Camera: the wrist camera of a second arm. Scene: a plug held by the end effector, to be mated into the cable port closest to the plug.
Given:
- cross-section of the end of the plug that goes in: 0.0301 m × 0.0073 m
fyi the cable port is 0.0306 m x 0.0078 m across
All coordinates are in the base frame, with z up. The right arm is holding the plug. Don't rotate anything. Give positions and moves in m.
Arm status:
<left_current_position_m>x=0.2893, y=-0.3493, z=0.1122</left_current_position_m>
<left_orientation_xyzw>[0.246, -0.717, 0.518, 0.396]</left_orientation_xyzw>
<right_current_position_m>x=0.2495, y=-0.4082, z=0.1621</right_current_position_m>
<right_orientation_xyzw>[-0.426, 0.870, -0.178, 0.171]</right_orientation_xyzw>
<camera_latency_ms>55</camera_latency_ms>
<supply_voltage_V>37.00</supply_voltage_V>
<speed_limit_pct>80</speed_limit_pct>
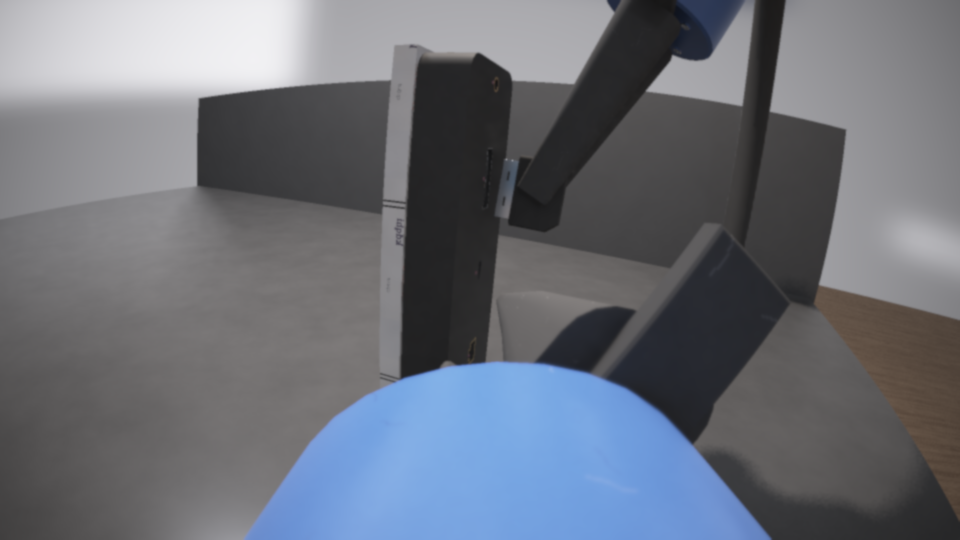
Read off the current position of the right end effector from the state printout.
x=0.2495, y=-0.4082, z=0.1621
